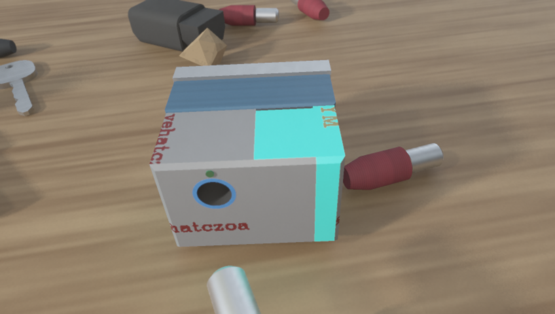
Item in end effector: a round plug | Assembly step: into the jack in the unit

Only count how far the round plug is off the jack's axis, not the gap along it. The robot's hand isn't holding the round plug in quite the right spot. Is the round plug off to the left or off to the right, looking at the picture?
It's off to the right.
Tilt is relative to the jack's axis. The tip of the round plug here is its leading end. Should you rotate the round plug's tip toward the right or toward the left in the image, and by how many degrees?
Toward the right, 21°
